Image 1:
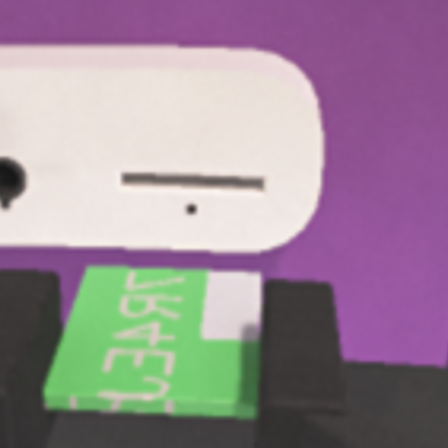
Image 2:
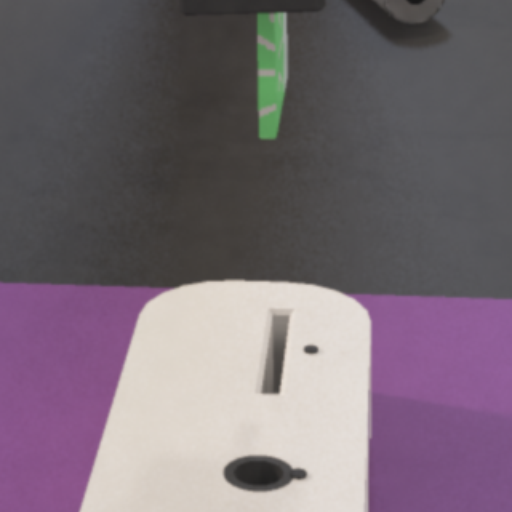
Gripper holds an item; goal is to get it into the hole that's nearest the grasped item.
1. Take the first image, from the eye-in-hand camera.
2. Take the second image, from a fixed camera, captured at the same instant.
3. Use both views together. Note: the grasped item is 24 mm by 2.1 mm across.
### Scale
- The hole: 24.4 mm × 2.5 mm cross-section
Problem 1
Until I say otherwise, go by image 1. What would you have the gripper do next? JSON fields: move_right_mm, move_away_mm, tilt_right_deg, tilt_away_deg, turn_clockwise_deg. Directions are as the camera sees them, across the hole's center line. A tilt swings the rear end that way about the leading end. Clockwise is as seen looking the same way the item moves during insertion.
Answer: {"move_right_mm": 0.0, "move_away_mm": -0.2, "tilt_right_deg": 0, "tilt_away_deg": 0, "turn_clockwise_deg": 0}
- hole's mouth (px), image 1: (191, 183)
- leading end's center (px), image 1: (173, 275)
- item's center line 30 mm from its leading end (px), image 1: (151, 395)
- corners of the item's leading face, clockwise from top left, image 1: (88, 266), (260, 272), (259, 286), (88, 279)
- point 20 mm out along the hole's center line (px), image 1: (182, 230)
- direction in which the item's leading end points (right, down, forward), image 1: [0.03, -0.60, 0.80]
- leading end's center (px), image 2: (273, 106)
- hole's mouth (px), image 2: (275, 349)
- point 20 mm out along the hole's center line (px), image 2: (274, 213)
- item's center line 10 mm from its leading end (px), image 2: (272, 33)
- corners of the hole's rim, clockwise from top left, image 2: (272, 310), (290, 311), (279, 392), (260, 391)
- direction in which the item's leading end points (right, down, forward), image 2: [0.05, 0.95, 0.30]
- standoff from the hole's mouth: 35.0 mm
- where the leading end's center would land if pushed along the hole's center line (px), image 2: (277, 349)
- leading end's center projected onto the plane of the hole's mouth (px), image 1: (191, 183)
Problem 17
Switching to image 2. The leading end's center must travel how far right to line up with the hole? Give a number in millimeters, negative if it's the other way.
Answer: -0.2
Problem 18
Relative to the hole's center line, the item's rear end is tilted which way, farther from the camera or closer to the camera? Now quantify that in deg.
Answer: farther, 0.1°
